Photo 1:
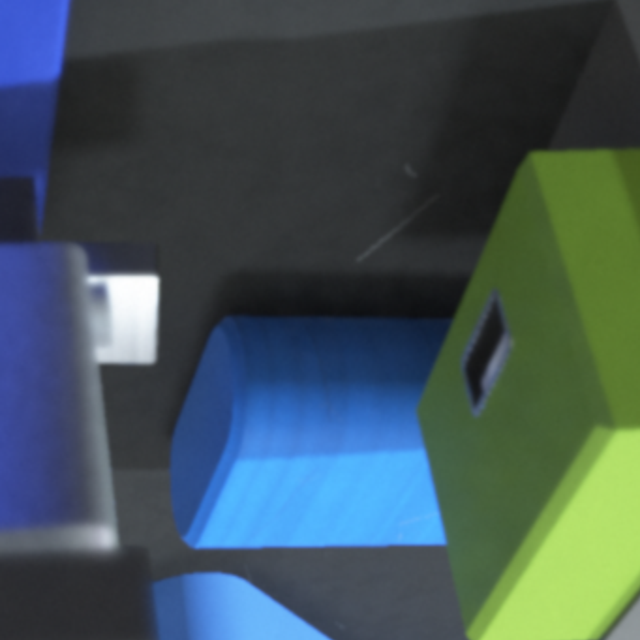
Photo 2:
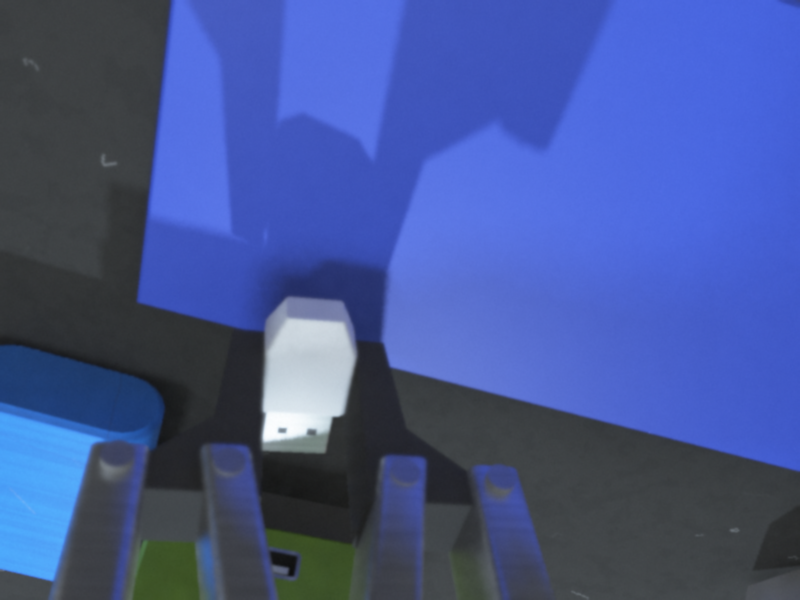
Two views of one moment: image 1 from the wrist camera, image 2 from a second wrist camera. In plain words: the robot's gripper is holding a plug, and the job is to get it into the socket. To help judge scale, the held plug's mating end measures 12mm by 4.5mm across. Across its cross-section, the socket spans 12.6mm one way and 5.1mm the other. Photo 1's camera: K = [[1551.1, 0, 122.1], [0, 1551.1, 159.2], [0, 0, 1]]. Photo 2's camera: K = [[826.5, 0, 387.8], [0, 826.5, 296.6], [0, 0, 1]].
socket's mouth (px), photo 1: (485, 354)
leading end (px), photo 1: (156, 303)
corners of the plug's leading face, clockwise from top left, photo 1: (158, 241), (159, 277), (155, 364), (154, 328)
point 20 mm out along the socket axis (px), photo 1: (271, 363)
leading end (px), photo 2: (292, 443)
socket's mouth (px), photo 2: (266, 560)
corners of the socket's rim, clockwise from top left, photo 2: (238, 544), (298, 555), (294, 577), (232, 566)
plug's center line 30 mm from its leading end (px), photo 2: (314, 318)
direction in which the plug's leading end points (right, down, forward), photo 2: [-0.18, 0.79, 0.58]
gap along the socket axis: 29.8 mm
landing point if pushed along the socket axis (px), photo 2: (271, 531)
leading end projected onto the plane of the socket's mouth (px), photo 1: (468, 291)
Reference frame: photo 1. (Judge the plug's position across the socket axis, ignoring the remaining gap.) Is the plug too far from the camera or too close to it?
Too far from the camera, by 3.7 mm.
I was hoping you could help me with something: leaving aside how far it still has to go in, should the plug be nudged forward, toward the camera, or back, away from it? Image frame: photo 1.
forward
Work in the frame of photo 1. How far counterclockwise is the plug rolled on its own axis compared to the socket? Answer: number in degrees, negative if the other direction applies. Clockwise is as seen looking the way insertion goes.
+10
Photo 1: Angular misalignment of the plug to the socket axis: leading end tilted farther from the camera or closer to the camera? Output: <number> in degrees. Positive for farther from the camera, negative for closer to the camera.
-5
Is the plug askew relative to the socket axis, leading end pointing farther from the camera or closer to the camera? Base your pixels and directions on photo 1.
closer
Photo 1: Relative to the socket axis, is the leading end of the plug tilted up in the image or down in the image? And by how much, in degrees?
down, 3°
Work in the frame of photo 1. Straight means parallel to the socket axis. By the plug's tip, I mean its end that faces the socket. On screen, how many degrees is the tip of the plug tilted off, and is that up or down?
3°, down
